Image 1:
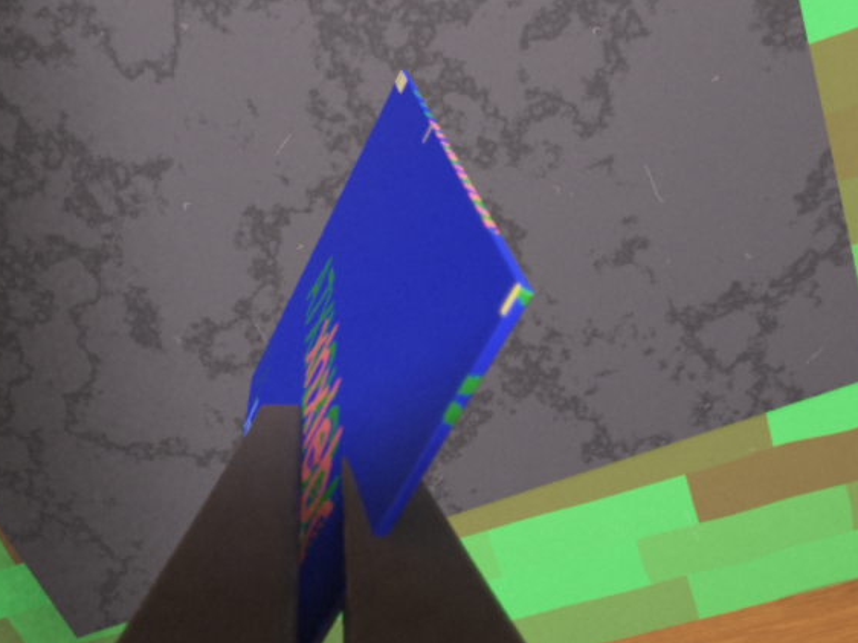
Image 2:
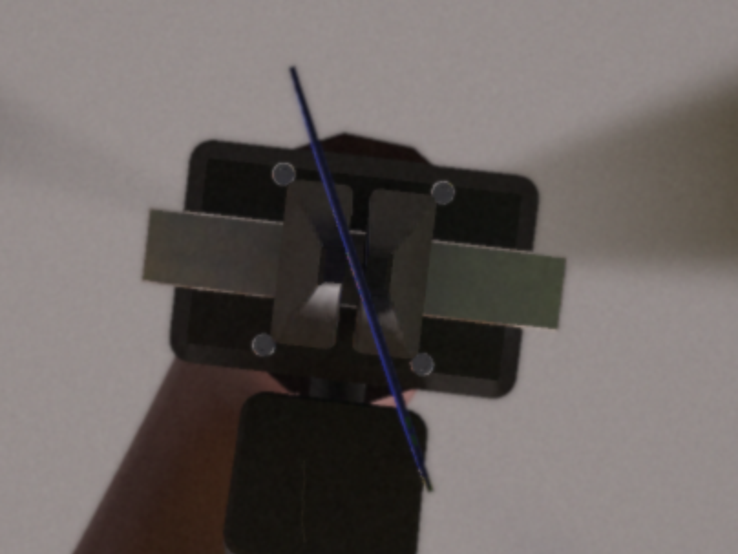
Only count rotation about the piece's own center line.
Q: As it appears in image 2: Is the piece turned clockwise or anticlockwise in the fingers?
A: anticlockwise
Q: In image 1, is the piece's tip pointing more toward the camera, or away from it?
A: away
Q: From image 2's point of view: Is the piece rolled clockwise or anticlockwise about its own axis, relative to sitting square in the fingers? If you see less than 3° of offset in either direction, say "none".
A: anticlockwise
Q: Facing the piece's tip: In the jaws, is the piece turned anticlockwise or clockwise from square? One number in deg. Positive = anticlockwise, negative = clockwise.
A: 25
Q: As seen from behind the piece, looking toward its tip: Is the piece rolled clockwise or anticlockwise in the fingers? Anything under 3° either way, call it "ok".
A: clockwise
